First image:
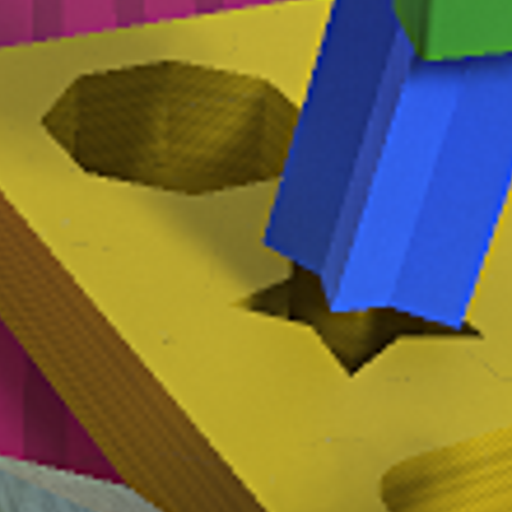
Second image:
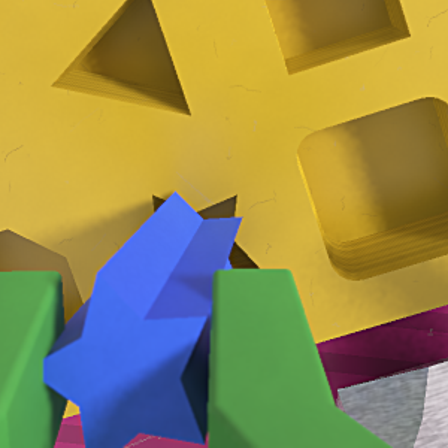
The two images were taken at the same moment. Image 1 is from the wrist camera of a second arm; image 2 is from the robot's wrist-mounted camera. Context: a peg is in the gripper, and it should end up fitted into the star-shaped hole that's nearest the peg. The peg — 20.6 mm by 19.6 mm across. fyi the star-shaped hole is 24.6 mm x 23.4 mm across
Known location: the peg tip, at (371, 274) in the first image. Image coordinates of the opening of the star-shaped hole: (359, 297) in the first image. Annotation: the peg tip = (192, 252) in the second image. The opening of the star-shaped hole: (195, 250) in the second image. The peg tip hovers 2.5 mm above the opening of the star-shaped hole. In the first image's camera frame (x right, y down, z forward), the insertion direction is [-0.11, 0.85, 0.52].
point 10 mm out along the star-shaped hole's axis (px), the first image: (370, 208)
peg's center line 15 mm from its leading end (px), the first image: (417, 133)
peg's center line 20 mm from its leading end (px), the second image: (169, 294)
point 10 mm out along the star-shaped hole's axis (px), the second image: (189, 281)
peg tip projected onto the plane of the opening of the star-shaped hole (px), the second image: (193, 245)
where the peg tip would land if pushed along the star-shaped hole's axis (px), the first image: (368, 295)
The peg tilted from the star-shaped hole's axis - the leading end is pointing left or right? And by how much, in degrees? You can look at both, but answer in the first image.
10 deg left
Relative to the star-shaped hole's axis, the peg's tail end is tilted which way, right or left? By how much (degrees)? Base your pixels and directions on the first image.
10 deg right
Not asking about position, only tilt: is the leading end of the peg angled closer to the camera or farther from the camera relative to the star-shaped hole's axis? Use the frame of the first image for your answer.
closer
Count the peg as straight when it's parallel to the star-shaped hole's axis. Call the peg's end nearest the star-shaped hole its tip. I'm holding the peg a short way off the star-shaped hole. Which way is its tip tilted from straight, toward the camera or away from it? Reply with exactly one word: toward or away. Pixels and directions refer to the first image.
toward
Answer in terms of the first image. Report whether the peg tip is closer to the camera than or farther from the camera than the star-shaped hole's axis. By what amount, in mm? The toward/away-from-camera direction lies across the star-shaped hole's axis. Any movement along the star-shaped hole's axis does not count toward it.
1 mm farther
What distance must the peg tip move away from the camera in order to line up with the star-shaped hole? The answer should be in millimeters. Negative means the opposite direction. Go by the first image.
-1
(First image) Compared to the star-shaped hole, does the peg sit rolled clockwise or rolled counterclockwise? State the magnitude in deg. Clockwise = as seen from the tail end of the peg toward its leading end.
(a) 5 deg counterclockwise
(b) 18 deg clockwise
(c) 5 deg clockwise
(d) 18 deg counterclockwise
b
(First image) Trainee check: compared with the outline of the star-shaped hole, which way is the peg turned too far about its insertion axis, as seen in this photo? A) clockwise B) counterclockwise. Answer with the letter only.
A
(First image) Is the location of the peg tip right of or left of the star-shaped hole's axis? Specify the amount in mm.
1 mm right
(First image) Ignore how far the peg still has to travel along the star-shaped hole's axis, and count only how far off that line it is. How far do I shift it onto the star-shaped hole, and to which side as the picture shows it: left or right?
1 mm to the left
